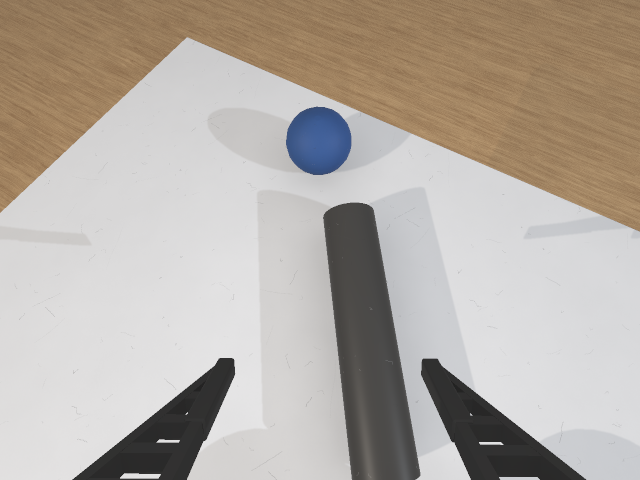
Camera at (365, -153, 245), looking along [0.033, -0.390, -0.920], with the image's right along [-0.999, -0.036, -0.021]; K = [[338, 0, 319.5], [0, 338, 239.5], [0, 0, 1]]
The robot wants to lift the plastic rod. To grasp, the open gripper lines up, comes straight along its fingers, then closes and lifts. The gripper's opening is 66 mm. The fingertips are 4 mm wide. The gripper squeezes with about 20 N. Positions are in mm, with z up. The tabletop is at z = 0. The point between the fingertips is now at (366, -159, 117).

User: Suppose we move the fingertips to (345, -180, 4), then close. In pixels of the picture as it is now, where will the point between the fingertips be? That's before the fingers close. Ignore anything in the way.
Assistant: (358, 342)

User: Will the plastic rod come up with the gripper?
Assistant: Yes.

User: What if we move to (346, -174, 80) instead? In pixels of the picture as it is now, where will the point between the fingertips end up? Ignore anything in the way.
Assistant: (369, 336)

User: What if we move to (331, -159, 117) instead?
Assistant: (426, 370)

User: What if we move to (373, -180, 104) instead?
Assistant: (311, 312)

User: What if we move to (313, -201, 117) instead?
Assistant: (461, 259)

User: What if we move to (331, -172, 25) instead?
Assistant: (383, 353)

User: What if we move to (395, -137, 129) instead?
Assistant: (227, 437)
